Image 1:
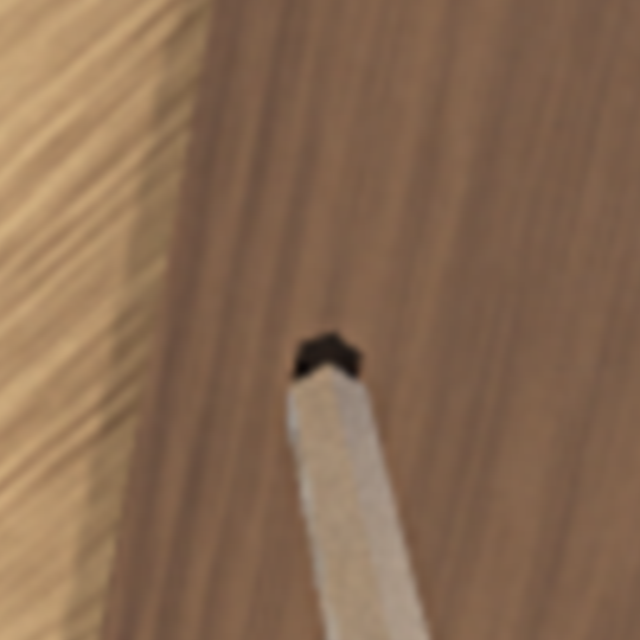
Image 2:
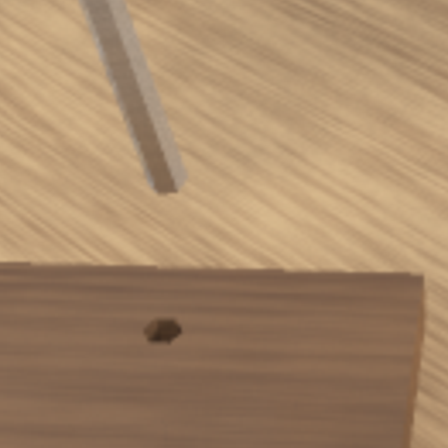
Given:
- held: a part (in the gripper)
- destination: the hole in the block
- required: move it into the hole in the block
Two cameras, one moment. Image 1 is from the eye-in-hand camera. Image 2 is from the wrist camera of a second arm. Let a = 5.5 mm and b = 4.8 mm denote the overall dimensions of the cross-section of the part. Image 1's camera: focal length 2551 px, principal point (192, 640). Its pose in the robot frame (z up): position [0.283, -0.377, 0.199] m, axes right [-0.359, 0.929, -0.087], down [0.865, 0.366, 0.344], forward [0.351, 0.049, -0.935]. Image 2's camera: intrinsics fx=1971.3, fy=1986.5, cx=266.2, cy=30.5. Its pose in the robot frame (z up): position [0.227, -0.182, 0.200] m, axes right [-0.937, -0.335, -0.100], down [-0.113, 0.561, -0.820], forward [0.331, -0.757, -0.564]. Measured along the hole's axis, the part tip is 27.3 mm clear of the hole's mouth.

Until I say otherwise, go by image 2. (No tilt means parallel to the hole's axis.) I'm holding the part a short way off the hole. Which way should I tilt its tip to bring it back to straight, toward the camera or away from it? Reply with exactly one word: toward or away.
toward
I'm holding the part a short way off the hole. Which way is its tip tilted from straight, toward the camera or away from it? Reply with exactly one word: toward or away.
away
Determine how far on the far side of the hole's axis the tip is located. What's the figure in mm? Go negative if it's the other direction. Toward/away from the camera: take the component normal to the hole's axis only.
-1
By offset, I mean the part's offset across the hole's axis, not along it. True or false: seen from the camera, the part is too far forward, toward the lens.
True
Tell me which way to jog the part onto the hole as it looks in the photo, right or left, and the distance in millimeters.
Left, 4 millimeters
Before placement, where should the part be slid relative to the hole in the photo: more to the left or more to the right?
It should be slid more to the left.
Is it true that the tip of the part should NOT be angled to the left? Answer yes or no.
no
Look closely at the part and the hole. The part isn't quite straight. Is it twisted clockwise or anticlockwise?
anticlockwise
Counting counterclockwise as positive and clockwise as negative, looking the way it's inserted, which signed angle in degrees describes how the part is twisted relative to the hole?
8°
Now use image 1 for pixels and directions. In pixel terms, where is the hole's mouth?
(327, 367)
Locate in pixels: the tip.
(326, 403)
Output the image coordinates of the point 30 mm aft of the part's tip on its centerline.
(370, 607)
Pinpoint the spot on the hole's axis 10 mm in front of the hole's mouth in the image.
(322, 401)
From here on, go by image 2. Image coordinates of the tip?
(169, 182)
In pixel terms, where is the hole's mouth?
(162, 330)
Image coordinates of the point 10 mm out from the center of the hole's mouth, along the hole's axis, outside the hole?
(153, 278)
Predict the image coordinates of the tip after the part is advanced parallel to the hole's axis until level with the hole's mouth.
(193, 332)
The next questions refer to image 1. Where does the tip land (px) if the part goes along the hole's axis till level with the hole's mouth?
(339, 311)
